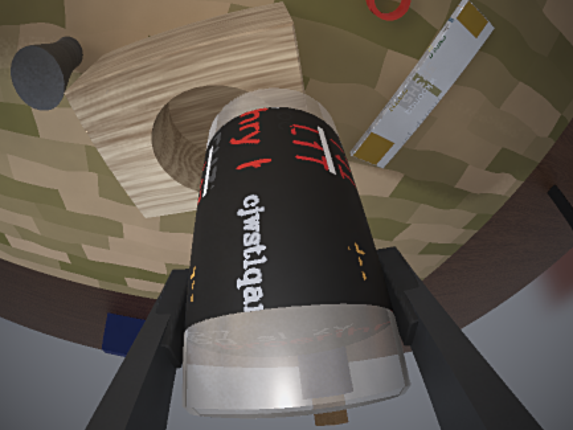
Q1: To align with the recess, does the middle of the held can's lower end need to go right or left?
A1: left

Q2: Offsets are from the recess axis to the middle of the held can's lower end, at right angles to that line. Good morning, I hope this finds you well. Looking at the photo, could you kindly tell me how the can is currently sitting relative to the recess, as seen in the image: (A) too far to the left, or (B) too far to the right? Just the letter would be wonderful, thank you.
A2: B

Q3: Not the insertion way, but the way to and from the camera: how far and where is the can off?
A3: 6 mm too close to the camera

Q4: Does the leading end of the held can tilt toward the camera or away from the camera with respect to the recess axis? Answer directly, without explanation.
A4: toward

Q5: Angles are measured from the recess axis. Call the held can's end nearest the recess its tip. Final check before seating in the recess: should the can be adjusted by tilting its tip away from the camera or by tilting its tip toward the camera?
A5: It should be adjusted by tilting its tip 2° away from the camera.

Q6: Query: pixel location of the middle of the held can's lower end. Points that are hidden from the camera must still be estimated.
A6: x=272, y=142

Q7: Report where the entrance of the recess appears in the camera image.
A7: x=218, y=147

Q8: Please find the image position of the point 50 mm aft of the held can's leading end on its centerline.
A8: x=279, y=225

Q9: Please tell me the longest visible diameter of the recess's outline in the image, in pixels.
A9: 136 px

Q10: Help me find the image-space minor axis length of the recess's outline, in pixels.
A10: 109 px

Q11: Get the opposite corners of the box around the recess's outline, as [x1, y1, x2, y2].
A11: [151, 85, 287, 195]

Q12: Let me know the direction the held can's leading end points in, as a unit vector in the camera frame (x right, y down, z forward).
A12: [-0.08, -0.69, 0.72]

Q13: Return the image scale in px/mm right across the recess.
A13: 1.9

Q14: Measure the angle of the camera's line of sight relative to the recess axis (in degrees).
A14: 38°

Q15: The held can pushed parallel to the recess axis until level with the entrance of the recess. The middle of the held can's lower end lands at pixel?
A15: x=272, y=139

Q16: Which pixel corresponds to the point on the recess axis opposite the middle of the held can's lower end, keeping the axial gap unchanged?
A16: x=217, y=151
